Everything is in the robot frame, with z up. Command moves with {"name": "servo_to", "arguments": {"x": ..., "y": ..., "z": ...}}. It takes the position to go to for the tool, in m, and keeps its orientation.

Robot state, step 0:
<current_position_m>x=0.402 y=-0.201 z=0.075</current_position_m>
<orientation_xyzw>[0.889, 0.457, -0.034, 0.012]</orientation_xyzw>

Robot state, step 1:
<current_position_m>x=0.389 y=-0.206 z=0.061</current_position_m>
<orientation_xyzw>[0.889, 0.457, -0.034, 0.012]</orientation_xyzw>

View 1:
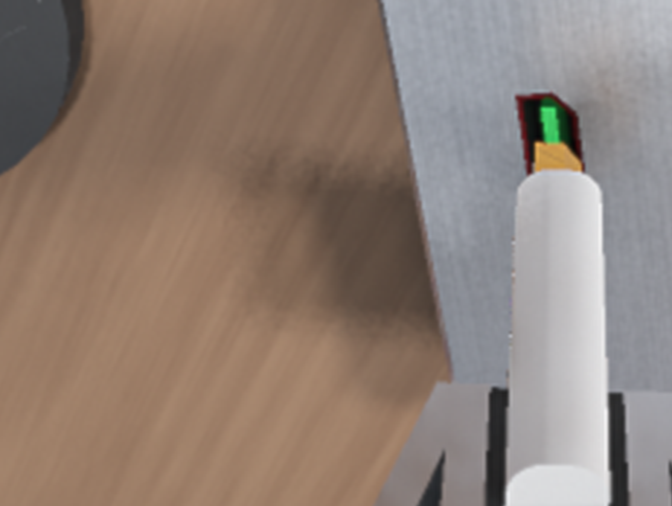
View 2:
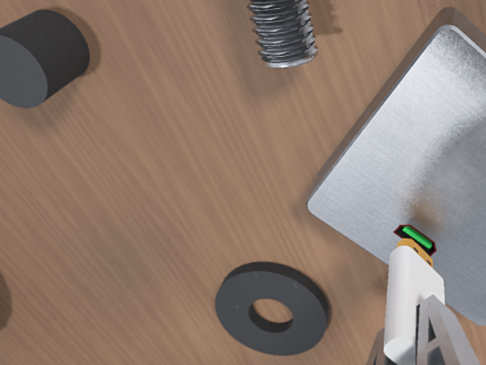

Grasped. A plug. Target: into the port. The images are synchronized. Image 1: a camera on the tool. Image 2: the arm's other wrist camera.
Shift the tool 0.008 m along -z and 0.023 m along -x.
{"name": "servo_to", "arguments": {"x": 0.366, "y": -0.206, "z": 0.053}}

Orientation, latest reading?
[0.889, 0.457, -0.034, 0.012]
